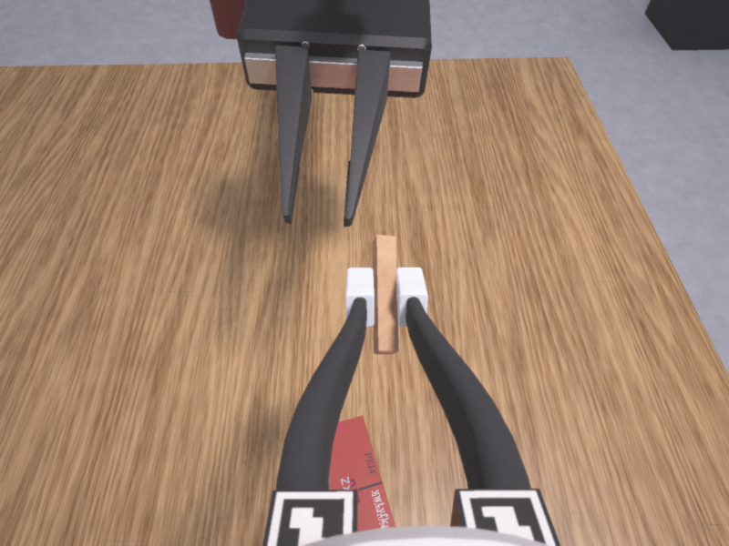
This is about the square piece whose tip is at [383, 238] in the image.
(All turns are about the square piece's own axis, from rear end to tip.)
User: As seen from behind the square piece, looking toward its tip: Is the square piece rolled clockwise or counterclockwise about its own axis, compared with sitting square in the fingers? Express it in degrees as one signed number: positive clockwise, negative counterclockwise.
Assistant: 13
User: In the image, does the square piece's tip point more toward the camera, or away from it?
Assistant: Away
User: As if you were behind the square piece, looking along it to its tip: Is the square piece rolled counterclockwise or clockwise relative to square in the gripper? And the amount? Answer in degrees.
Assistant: 13° clockwise
